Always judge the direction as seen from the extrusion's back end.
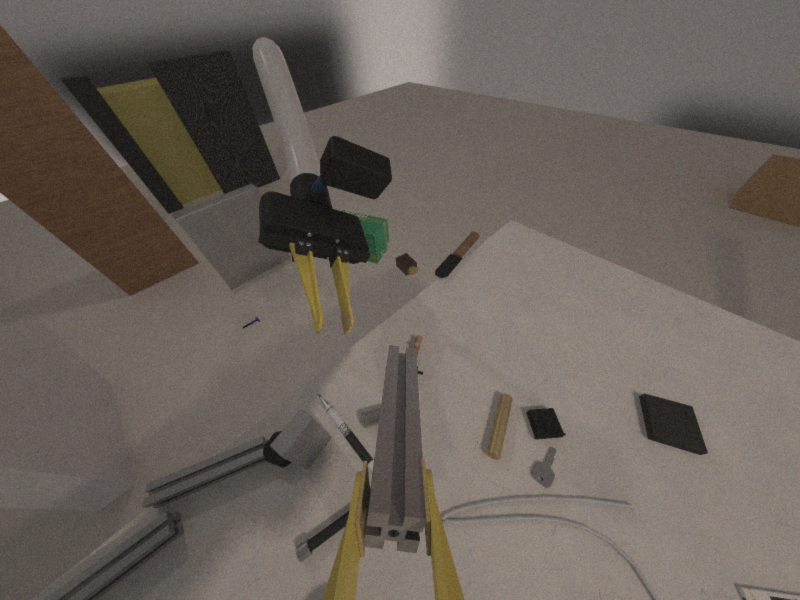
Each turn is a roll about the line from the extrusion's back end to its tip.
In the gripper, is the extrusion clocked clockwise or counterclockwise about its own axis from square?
Clockwise
